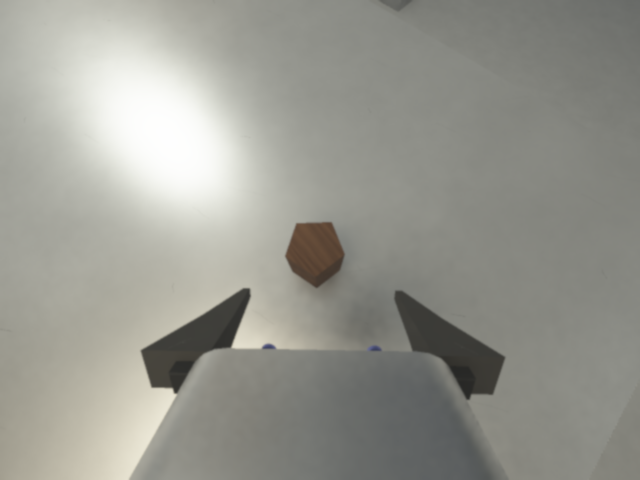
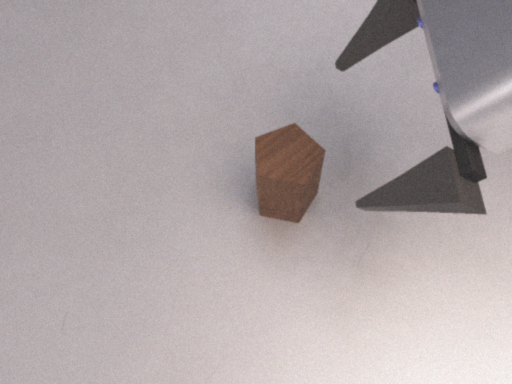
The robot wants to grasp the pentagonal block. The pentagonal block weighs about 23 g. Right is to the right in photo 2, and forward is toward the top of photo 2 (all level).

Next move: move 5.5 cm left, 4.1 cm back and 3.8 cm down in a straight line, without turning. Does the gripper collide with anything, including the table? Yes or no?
Yes
